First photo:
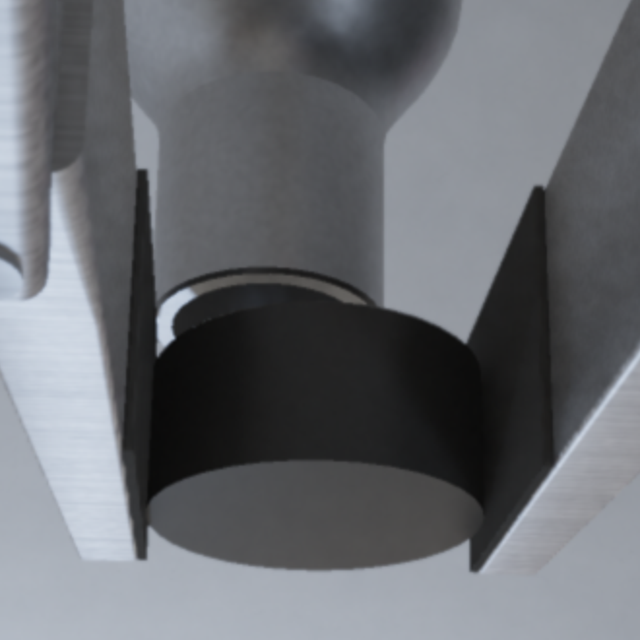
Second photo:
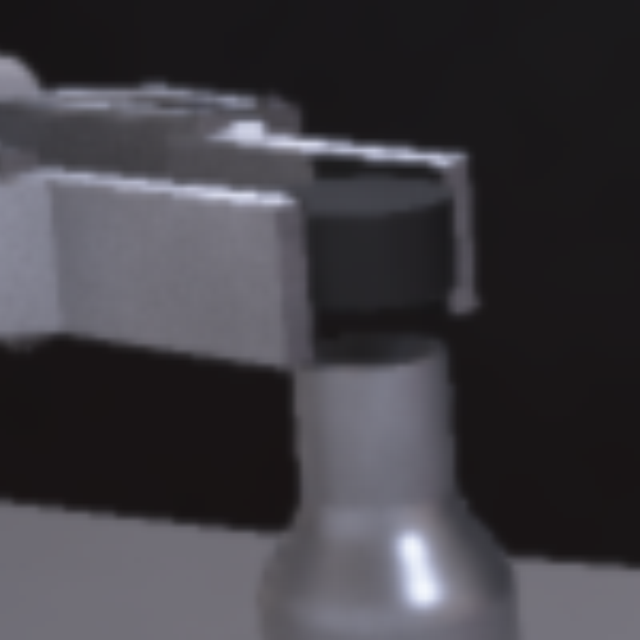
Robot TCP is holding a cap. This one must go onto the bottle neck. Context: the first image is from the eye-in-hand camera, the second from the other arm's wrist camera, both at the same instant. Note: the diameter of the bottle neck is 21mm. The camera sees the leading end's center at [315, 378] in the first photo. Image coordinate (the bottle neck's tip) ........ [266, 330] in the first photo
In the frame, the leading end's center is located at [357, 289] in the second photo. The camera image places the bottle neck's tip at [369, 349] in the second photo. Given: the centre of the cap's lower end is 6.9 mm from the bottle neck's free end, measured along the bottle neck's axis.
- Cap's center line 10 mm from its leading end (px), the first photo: [313, 489]
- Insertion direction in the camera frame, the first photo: [0.03, -0.97, 0.24]
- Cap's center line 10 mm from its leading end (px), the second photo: [353, 216]
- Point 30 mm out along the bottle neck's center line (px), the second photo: [356, 127]
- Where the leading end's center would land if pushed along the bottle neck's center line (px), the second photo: [360, 338]
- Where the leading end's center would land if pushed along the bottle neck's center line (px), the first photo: [316, 305]

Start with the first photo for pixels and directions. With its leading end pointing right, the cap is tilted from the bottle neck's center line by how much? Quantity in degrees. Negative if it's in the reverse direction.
0

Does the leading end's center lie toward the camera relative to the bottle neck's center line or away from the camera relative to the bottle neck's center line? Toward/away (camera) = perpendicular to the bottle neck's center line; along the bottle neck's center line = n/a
Toward

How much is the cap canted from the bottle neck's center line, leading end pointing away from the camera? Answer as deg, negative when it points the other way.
0

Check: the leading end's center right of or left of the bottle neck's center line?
Right

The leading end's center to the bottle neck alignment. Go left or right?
Left

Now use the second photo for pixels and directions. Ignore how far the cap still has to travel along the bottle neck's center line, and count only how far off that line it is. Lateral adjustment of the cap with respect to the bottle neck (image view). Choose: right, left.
Right

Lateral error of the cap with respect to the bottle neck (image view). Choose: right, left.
Left
